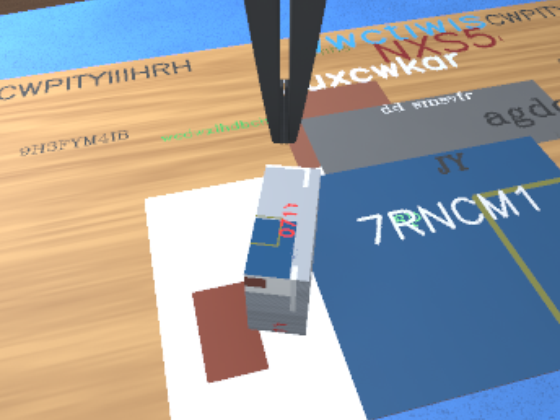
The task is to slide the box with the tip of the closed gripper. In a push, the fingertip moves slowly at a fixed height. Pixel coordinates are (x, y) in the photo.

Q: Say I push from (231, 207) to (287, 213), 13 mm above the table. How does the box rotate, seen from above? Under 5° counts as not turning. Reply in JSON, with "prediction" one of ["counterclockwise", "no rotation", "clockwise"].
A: {"prediction": "clockwise"}
